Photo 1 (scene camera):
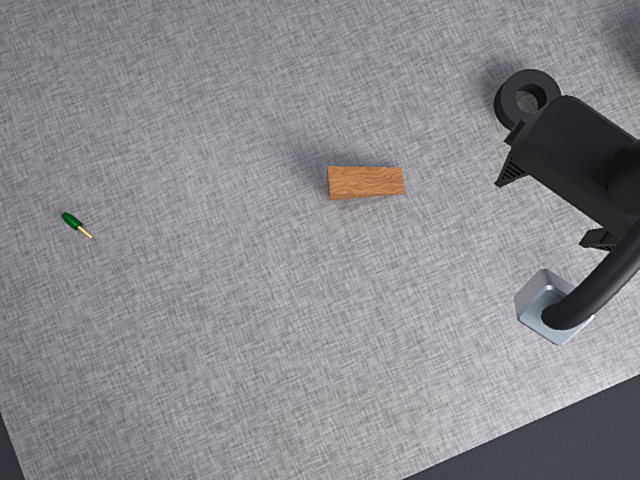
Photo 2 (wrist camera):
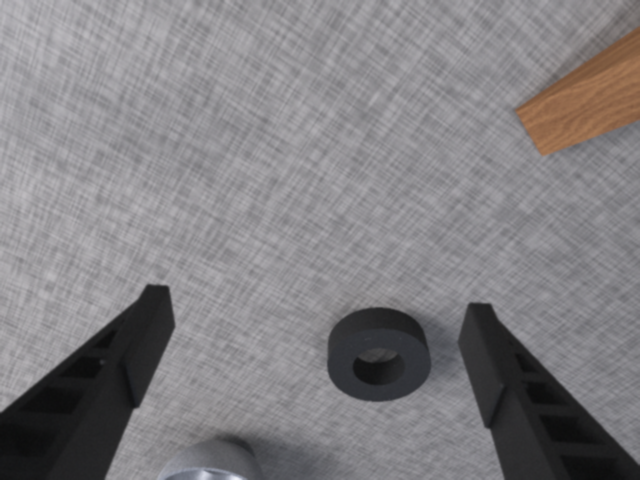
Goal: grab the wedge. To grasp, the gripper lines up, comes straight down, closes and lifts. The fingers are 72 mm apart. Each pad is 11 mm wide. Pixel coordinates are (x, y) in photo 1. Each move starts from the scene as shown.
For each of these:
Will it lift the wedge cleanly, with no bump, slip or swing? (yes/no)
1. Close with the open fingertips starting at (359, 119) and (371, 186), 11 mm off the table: no
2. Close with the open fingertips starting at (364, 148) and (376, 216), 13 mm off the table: yes
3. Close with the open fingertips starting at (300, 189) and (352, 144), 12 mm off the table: no
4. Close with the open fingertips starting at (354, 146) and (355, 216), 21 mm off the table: yes
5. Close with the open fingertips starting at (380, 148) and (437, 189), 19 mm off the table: no
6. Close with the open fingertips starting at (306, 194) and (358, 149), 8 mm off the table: no
